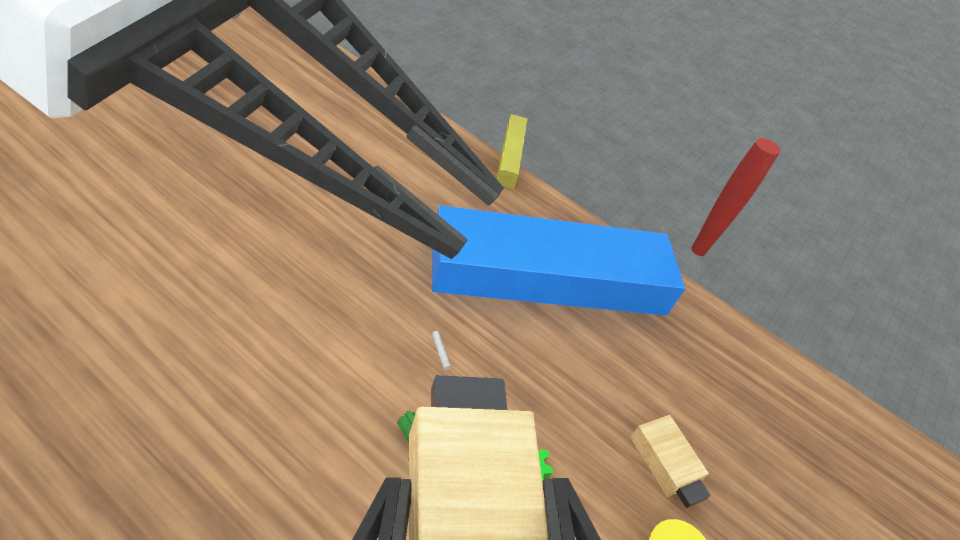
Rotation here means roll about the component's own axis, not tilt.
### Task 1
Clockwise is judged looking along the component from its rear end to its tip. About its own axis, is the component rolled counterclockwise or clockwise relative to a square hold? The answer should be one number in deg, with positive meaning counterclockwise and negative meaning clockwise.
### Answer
-12.2
